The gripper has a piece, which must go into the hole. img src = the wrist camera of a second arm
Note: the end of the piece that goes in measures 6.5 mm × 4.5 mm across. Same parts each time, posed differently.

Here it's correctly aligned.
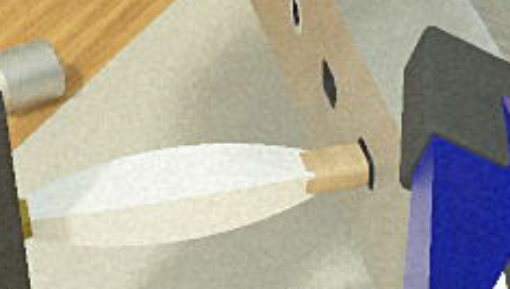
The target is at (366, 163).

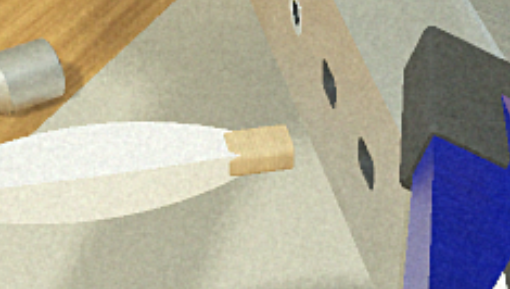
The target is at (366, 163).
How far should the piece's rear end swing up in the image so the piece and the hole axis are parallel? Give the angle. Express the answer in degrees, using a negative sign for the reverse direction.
-1.3

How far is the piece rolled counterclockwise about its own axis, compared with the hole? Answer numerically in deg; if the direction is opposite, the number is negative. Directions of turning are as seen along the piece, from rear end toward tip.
0.1

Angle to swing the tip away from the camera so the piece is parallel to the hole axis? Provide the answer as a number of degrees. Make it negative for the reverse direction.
1.7

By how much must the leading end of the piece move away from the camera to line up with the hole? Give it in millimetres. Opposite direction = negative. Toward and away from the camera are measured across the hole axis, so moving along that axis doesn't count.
3.1
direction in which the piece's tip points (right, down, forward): [0.96, -0.14, 0.25]

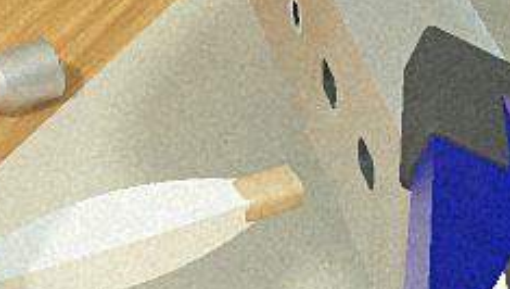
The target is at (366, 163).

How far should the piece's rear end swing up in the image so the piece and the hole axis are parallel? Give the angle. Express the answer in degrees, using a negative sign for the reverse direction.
7.3

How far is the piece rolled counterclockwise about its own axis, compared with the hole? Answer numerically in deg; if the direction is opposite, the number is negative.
1.8

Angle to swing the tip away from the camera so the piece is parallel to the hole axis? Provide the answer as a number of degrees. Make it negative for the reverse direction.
-9.7

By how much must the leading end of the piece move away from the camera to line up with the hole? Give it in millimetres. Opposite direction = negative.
-1.4
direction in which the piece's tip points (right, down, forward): [0.86, -0.28, 0.43]

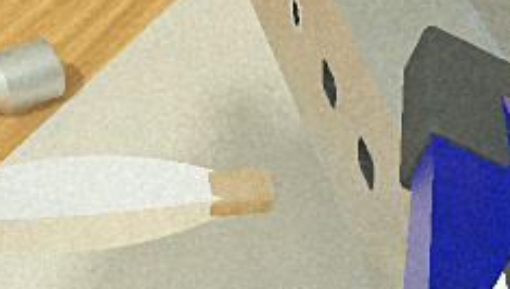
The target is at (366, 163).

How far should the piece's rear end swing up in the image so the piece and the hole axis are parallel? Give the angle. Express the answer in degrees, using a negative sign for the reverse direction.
-4.9

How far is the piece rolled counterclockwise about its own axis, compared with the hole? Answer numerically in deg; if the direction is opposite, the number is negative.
-8.0

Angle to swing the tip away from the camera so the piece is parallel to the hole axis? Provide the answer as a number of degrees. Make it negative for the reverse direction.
-2.9

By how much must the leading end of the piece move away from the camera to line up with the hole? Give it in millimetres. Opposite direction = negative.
-5.4
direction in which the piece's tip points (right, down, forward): [0.94, -0.07, 0.32]

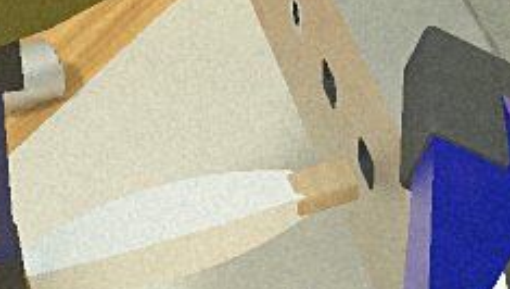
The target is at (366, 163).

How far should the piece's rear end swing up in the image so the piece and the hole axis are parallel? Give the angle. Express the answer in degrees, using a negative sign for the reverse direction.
6.8

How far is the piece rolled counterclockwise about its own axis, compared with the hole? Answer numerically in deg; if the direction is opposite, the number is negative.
-1.1

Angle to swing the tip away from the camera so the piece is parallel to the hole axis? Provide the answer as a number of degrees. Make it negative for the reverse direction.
2.2

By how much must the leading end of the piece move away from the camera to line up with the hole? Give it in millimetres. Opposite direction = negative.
-0.6
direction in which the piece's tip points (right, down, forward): [0.93, -0.28, 0.23]

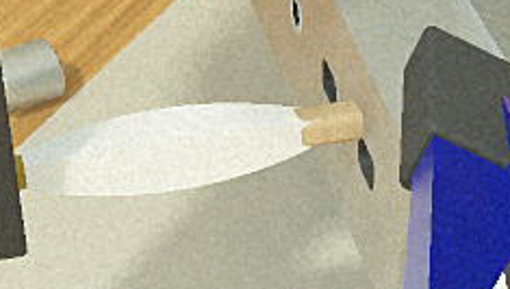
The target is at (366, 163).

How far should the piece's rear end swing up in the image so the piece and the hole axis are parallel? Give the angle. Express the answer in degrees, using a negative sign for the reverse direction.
0.2

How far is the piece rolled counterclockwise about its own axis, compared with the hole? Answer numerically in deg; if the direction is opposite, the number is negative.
15.3

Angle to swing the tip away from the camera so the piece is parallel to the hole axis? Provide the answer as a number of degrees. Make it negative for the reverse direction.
0.1

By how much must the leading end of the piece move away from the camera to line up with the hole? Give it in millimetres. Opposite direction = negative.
-0.3
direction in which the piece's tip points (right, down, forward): [0.95, -0.16, 0.27]

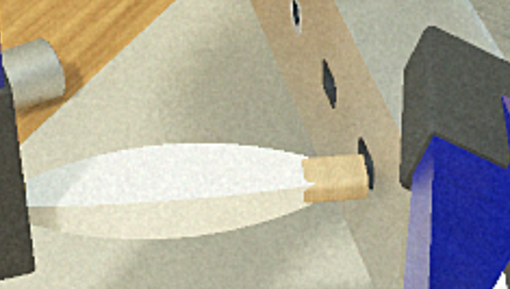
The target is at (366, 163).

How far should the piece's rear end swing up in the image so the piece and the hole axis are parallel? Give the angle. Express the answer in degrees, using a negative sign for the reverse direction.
-4.8

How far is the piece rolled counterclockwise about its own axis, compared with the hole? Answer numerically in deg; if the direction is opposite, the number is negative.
-5.1

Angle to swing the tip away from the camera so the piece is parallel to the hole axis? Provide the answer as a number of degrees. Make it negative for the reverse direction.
5.7

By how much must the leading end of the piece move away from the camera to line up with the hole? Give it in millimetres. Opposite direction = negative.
0.7
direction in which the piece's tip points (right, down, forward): [0.98, -0.08, 0.18]

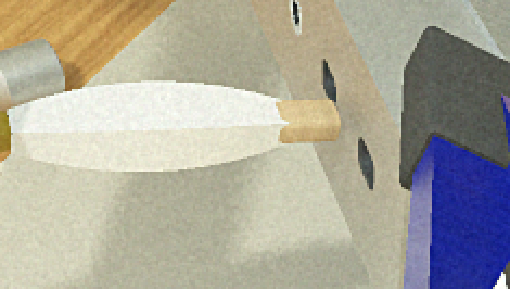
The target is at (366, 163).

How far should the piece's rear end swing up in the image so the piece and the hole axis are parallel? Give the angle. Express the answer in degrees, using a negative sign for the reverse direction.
-6.2

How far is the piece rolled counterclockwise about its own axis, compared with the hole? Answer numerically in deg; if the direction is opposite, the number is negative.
-1.6

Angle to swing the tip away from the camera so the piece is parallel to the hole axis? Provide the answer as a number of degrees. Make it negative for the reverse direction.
-4.7

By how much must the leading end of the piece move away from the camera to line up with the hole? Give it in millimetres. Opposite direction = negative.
-9.2
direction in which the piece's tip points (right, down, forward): [0.93, -0.05, 0.35]
